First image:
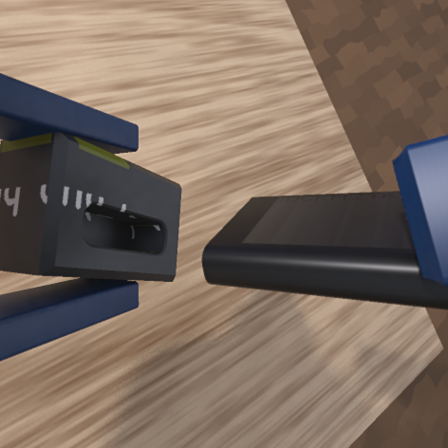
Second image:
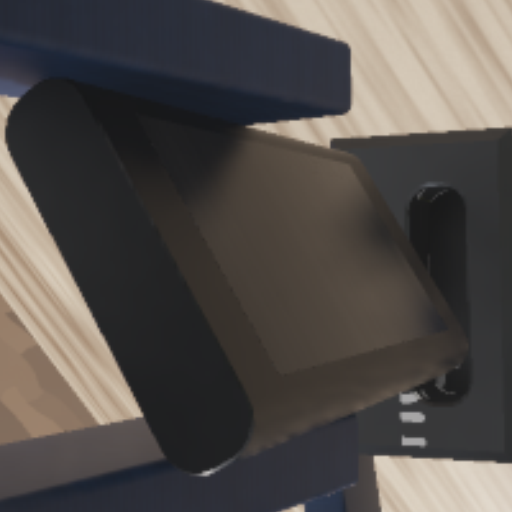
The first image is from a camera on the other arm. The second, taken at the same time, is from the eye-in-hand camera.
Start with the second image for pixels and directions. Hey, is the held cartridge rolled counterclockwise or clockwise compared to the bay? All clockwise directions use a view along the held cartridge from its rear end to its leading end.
counterclockwise

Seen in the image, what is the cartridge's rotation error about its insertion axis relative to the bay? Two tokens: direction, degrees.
anticlockwise 30.9

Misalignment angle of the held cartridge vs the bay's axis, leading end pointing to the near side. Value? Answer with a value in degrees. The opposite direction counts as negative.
-0.1

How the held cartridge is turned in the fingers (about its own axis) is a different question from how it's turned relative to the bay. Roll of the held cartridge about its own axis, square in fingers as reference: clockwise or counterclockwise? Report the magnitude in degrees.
30.9° counterclockwise

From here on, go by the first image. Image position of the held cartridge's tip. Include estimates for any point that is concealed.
[233, 235]

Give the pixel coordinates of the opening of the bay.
[130, 231]

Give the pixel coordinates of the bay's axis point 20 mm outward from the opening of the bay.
[234, 233]

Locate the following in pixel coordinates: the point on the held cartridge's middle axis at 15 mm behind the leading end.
[336, 237]

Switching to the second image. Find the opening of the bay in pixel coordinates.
[437, 294]

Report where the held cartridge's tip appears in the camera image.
[387, 262]

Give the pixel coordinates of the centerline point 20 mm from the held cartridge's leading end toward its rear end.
[311, 264]

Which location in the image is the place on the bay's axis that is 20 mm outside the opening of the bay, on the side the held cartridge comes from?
[383, 302]

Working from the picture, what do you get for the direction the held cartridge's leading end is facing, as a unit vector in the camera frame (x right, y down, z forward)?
[0.38, 0.02, 0.92]

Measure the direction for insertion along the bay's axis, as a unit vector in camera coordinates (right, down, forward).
[0.38, 0.02, 0.92]

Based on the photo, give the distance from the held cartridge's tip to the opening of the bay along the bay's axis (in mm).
18.4

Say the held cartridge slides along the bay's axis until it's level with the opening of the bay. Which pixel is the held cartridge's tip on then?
[436, 261]

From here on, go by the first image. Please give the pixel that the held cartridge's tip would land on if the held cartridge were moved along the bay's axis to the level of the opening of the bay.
[143, 233]
